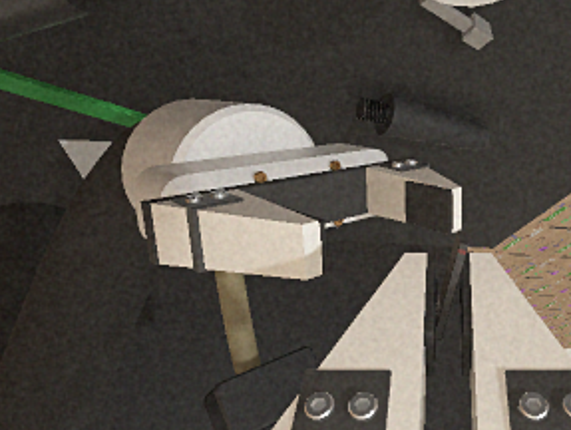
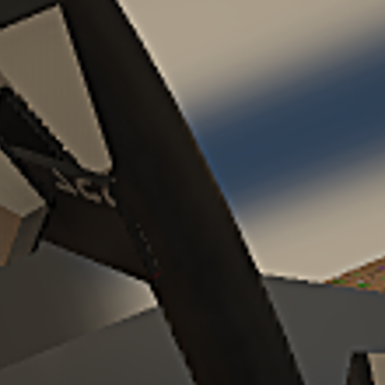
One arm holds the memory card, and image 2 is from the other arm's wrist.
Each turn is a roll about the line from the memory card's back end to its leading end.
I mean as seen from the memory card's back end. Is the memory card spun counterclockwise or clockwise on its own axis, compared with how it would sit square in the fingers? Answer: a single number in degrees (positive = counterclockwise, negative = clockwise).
-16
